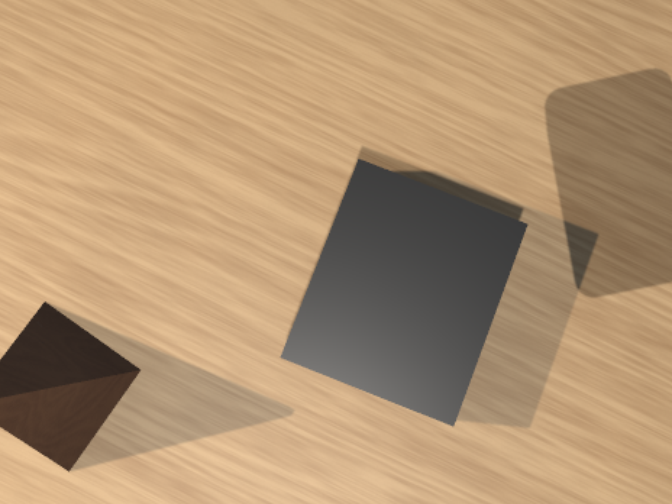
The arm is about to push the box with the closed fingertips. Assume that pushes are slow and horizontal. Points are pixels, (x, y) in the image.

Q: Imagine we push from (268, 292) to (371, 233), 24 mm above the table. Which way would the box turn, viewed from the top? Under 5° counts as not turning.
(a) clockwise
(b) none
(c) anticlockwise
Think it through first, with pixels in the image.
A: In the image, it goes mostly right.
The center of mass is at (402, 291).
The push's line passes above the center of mass.
Pushing right, above the center of mass, turns it clockwise.
Answer: a
